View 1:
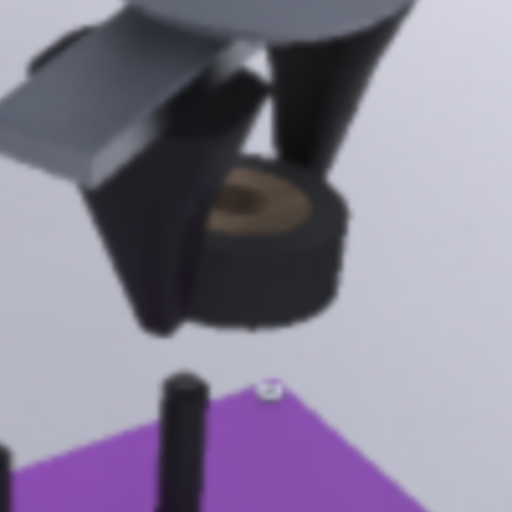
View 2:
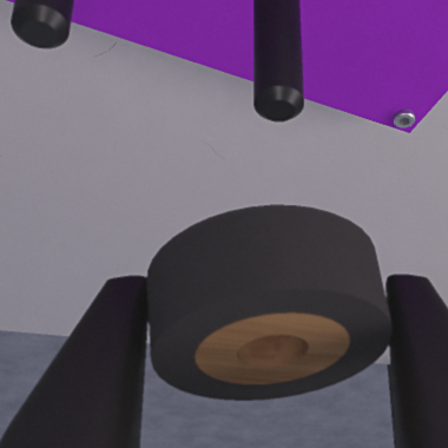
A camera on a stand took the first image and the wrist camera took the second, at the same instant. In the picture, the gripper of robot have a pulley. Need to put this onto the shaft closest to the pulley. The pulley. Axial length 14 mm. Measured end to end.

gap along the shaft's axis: 26 mm
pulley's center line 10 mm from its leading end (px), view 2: (269, 326)
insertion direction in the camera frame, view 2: [-0.02, -0.87, 0.50]
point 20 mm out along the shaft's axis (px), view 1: (191, 282)
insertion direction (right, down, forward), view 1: [-0.04, 0.81, 0.59]
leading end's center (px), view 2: (262, 270)
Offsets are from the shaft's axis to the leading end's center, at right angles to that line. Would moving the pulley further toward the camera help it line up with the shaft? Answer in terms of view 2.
Yes
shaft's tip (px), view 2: (279, 111)
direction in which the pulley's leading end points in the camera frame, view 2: [-0.13, -0.86, 0.49]
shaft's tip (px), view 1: (185, 380)
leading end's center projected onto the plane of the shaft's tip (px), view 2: (261, 145)
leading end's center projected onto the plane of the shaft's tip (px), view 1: (219, 405)
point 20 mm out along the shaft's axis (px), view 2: (281, 209)
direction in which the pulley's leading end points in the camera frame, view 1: [-0.10, 0.85, 0.51]
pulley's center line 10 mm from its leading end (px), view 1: (234, 224)
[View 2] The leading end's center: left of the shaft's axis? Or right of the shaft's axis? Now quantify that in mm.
left, 3 mm
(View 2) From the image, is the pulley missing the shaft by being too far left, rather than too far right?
Yes
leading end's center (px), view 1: (227, 278)
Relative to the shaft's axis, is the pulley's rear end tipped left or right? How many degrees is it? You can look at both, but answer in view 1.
right, 3 degrees
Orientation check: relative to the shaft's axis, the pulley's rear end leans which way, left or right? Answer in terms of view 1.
right
